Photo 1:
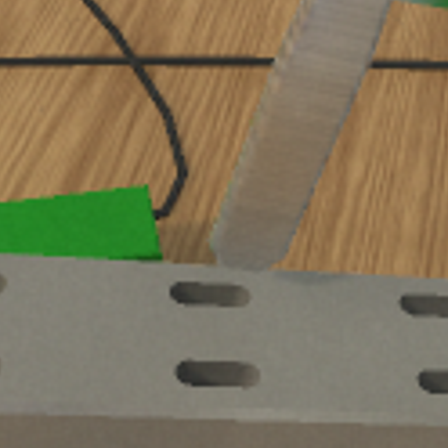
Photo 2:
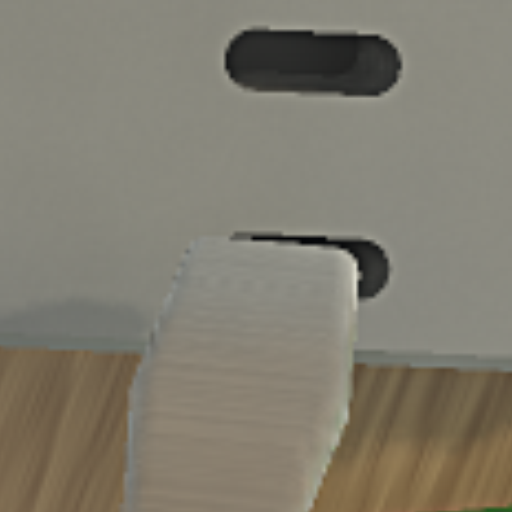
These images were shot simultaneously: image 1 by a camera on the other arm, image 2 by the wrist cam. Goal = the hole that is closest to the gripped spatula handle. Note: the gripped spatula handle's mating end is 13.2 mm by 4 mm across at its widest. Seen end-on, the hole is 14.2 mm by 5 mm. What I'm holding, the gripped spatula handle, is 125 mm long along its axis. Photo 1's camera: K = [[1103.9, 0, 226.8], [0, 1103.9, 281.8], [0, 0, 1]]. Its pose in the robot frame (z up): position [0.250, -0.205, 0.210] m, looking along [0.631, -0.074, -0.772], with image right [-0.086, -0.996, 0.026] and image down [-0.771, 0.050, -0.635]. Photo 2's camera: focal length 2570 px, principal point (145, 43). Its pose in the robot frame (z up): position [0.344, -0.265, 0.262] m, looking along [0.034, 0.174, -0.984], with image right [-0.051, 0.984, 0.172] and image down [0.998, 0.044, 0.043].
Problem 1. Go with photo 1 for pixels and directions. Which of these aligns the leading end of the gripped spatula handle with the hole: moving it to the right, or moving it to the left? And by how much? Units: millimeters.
3.5 mm left
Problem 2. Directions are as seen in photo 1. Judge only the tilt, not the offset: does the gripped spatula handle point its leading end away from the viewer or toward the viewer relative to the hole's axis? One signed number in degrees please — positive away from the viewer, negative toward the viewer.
-7
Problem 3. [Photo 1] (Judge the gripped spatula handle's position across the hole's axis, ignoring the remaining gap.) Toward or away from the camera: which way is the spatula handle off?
Toward the camera
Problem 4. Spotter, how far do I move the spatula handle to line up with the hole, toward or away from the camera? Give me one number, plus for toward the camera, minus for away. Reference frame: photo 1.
-0.9 mm
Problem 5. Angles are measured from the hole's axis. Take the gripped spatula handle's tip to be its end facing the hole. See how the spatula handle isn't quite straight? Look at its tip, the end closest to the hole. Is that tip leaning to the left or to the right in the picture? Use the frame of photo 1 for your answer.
Left
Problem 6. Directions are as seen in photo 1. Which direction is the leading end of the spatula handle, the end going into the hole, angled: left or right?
left
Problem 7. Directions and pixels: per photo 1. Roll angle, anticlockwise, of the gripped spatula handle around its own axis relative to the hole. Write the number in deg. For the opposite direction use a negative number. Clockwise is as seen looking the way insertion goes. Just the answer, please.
-2
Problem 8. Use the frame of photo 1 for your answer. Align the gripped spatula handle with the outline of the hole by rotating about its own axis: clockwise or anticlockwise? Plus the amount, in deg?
2 deg anticlockwise
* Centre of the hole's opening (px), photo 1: (210, 294)
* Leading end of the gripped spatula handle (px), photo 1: (240, 264)
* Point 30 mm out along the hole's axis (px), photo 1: (244, 171)
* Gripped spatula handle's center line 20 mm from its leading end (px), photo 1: (277, 172)
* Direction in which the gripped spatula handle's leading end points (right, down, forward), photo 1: [-0.28, 0.69, 0.66]
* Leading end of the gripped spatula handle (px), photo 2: (273, 256)
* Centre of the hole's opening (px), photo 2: (301, 267)
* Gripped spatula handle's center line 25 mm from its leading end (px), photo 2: (255, 332)
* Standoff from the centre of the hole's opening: 10.4 mm
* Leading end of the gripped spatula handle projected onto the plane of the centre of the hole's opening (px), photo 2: (265, 241)
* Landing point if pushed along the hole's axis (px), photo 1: (228, 304)
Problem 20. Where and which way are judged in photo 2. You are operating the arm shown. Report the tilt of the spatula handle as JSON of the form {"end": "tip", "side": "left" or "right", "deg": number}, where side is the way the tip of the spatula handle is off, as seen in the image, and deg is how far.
{"end": "tip", "side": "right", "deg": 6}
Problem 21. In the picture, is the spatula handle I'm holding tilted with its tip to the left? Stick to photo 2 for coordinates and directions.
No
